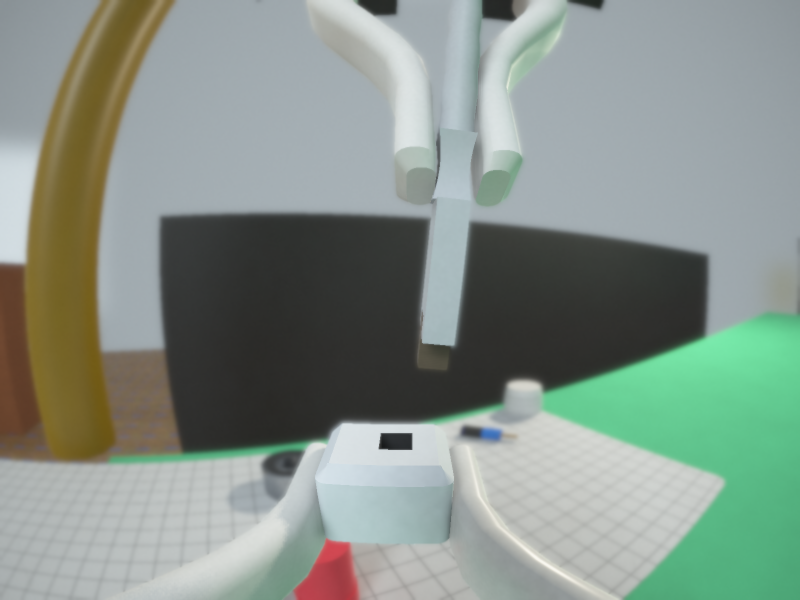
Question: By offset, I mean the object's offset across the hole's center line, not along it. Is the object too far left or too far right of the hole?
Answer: right
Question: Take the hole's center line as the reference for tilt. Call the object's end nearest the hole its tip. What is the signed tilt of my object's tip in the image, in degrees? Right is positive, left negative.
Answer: -6°
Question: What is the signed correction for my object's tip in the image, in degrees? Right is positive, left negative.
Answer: 6°
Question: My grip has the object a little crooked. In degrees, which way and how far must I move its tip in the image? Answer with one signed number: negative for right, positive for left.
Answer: -6°
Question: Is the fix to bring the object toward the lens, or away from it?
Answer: Toward the lens, 0.6 mm.
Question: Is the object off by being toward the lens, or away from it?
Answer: Away from the lens, 0.6 mm.
